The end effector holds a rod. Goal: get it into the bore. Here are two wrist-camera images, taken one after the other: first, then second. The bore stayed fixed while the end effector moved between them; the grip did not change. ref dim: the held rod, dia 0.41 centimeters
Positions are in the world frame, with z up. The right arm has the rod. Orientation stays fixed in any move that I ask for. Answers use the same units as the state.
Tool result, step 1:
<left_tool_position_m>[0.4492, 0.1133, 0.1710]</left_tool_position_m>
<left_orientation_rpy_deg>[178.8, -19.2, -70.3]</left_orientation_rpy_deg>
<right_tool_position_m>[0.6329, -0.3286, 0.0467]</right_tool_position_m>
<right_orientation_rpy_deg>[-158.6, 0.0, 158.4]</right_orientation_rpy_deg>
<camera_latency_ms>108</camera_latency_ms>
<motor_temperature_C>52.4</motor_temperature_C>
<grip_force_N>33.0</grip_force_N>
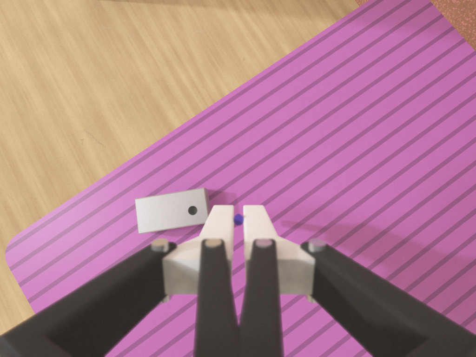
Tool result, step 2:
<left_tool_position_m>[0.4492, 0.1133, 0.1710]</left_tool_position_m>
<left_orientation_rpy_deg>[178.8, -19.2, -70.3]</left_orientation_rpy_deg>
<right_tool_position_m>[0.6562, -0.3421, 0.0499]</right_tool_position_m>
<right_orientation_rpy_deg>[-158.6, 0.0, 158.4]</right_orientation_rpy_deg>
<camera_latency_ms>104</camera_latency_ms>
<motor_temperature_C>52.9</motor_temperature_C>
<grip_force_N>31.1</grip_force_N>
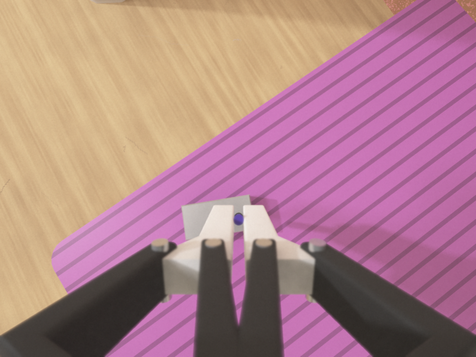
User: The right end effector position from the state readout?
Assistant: [0.6562, -0.3421, 0.0499]

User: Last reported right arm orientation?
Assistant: [-158.6, 0.0, 158.4]
